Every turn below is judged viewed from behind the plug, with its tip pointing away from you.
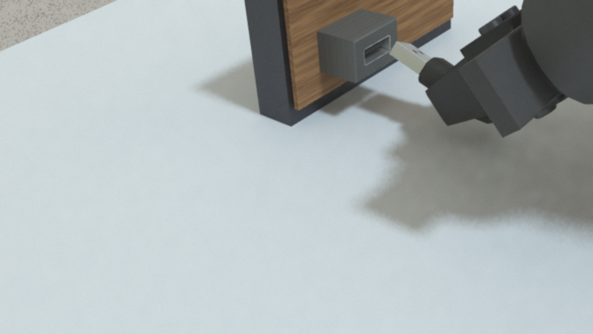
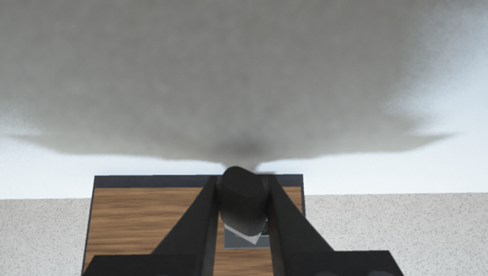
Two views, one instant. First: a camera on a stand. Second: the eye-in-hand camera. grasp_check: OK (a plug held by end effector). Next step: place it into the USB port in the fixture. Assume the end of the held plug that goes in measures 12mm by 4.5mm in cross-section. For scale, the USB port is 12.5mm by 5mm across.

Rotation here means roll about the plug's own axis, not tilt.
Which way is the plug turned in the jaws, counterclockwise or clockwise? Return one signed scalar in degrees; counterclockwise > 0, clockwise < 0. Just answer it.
-29
